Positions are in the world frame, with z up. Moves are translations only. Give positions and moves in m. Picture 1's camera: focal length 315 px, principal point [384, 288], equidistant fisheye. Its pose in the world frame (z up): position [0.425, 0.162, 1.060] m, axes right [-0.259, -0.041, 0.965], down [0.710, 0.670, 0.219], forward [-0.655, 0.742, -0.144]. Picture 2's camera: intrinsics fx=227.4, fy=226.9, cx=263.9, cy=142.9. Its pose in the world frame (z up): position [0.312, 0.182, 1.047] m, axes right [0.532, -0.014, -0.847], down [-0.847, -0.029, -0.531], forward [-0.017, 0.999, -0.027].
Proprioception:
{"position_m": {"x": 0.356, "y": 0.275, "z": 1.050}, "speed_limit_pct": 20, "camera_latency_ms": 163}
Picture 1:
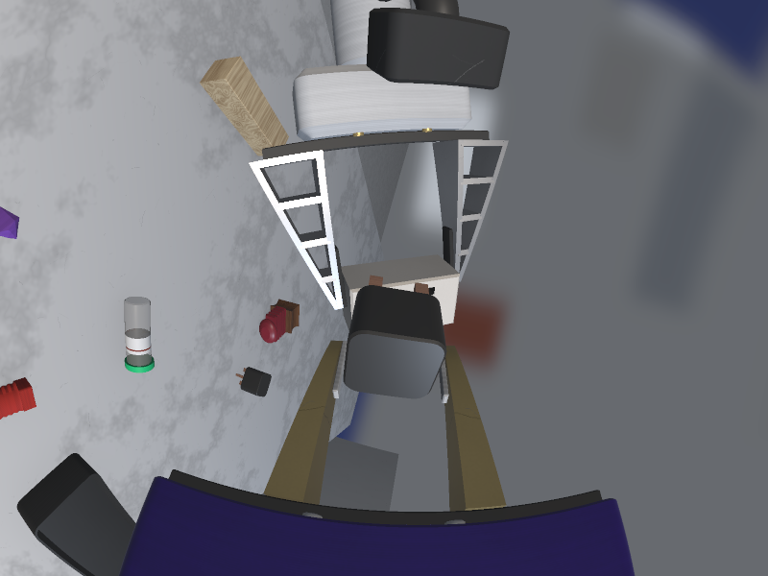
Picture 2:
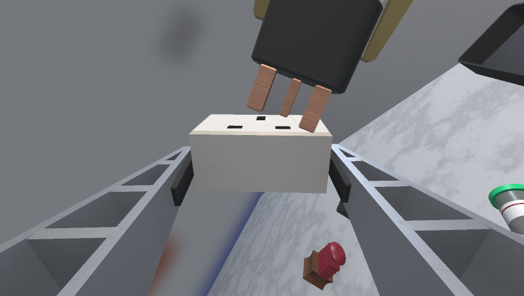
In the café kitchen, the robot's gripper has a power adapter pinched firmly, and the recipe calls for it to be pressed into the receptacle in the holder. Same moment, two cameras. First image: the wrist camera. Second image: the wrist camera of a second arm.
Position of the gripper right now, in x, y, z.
{"x": 0.356, "y": 0.275, "z": 1.050}
